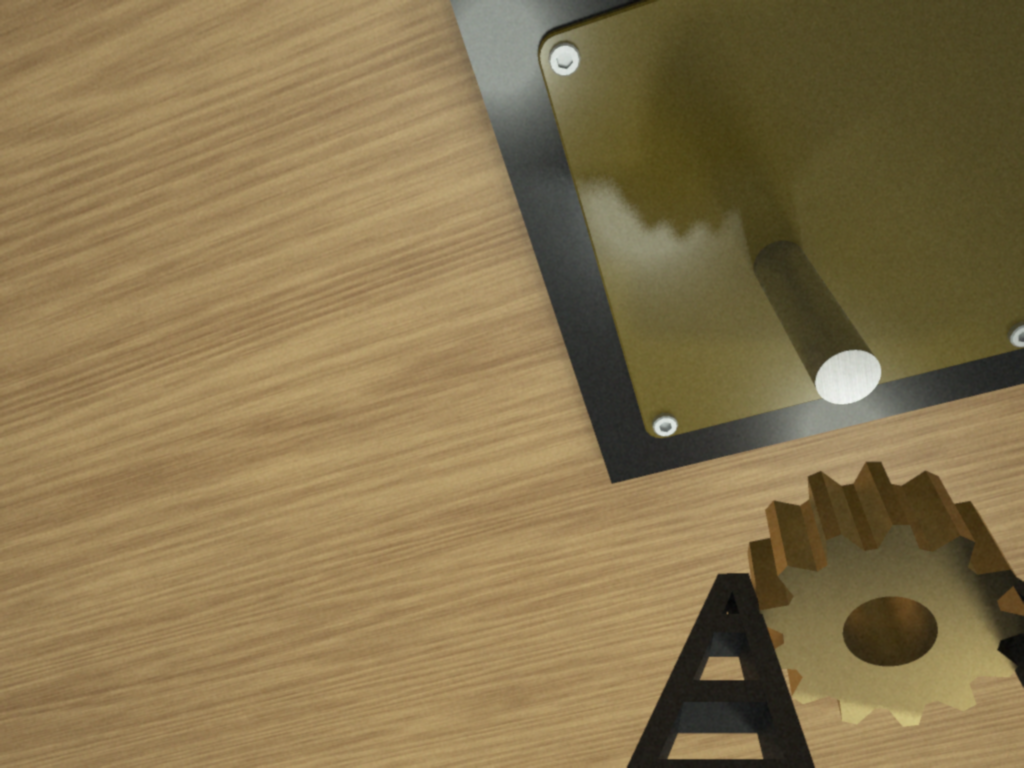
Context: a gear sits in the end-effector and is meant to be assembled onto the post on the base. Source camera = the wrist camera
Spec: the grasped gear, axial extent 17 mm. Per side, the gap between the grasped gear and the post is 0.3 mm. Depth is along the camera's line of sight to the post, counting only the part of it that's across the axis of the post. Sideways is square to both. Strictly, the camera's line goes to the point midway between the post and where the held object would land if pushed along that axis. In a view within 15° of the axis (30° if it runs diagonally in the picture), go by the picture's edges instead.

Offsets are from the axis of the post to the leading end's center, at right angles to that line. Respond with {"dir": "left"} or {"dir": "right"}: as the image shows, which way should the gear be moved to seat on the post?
{"dir": "right"}
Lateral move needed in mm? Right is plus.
12.2 mm
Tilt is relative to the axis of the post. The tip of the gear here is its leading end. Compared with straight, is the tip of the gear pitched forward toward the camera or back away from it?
The tip is pitched back away from the camera.
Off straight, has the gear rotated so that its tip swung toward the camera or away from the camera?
Away from the camera
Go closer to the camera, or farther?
Closer.
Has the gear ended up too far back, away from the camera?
Yes
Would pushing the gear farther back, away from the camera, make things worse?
Yes
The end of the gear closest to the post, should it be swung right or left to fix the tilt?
It should be swung left.
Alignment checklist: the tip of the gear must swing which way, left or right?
left
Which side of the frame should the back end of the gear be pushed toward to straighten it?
Right
